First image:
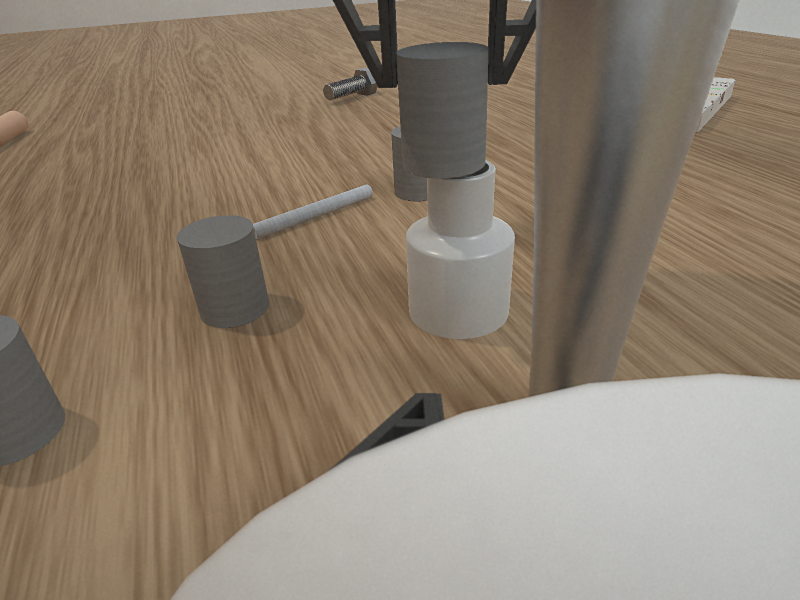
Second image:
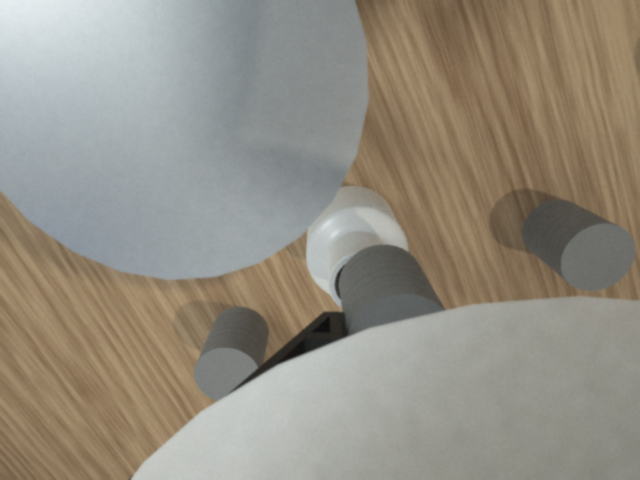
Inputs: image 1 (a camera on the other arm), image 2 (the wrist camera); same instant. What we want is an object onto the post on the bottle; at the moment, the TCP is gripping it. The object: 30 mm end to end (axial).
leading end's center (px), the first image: (443, 163)
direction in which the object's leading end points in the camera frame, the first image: [0.06, 0.83, 0.56]
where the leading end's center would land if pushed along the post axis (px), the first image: (443, 168)

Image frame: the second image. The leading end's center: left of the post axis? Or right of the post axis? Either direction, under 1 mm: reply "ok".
right

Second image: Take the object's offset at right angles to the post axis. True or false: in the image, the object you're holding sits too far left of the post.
False
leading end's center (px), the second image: (381, 283)

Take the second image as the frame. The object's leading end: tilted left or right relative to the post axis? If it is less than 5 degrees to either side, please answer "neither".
neither
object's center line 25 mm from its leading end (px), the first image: (442, 70)
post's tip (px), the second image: (363, 284)
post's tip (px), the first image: (460, 167)
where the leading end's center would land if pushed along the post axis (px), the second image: (380, 281)
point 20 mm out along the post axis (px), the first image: (462, 94)
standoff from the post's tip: 0.14 cm
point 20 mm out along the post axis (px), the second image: (370, 320)

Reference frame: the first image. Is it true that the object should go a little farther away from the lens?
Yes

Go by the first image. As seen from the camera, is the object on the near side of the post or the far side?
near
